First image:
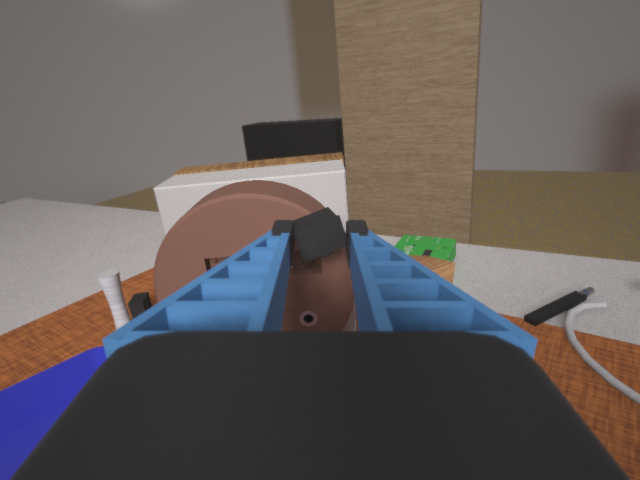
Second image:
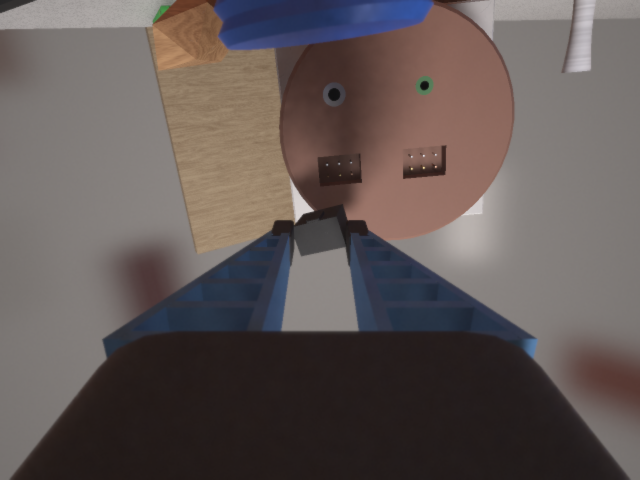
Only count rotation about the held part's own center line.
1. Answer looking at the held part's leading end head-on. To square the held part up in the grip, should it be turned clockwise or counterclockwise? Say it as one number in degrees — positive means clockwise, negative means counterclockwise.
-18.5
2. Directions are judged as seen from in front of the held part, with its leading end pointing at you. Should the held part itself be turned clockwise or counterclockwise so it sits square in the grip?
Counterclockwise
